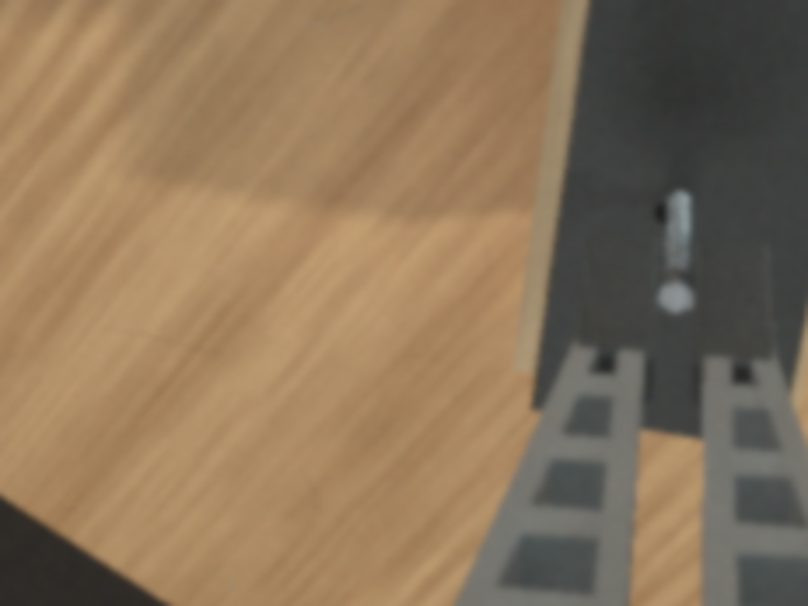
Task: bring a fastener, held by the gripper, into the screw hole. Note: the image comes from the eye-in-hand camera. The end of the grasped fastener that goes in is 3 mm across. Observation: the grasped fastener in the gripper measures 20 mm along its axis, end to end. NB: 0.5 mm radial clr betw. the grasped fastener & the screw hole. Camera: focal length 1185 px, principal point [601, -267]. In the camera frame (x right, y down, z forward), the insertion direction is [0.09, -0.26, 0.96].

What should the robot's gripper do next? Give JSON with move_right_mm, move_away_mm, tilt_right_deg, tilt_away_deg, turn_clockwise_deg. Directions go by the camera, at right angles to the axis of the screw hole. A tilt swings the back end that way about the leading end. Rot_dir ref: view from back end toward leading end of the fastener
{"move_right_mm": -1.7, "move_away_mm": 3.3, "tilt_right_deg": 0, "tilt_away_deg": 0, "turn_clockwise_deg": 0}

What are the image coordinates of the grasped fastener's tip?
[678, 200]

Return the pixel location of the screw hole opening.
[666, 214]

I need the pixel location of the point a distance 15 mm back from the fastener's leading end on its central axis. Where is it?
[676, 271]

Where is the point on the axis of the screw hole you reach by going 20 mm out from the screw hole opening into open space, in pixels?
[661, 312]

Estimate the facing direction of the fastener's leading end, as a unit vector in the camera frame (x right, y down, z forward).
[0.09, -0.26, 0.96]

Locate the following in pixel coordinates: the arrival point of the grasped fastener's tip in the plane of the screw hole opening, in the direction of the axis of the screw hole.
[679, 195]

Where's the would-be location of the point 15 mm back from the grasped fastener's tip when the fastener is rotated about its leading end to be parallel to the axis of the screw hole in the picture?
[676, 271]
